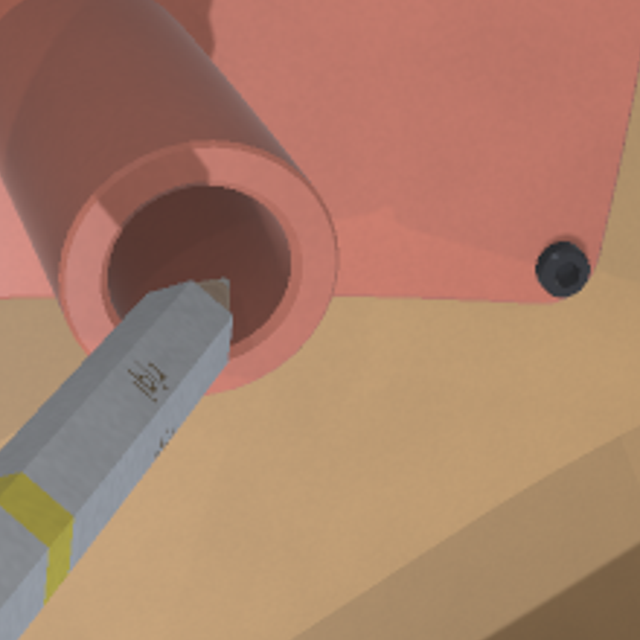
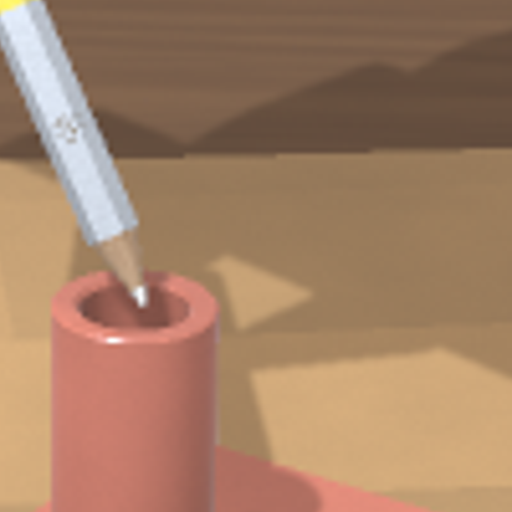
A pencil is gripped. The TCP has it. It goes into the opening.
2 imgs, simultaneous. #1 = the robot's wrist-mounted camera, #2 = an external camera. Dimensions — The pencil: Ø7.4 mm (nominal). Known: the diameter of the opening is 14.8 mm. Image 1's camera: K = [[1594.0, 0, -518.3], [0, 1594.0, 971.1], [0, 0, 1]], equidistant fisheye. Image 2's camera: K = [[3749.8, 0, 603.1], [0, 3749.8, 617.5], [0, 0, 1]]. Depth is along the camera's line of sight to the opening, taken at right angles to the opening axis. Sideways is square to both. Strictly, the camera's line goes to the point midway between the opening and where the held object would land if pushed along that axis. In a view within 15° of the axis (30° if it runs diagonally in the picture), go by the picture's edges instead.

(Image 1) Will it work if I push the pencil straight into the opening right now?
Not yet. Swing the pencil's tail end 24 deg right and 25 deg away from the camera, pivoting on its leading end. Then slide it straight in.
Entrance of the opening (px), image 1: (203, 276)
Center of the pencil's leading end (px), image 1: (225, 282)
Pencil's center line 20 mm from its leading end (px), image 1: (144, 379)
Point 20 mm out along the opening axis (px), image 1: (286, 425)
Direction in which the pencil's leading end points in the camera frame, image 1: [0.61, -0.63, 0.48]
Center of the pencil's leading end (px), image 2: (144, 305)
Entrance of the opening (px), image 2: (135, 304)
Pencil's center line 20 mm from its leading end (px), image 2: (84, 166)
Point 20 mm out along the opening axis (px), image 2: (136, 166)
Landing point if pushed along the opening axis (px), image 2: (144, 308)
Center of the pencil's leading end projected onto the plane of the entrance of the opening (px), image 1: (223, 280)

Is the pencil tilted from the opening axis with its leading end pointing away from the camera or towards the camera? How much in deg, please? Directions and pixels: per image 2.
25 deg towards

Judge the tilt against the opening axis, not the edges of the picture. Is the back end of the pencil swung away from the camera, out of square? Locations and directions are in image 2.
Yes
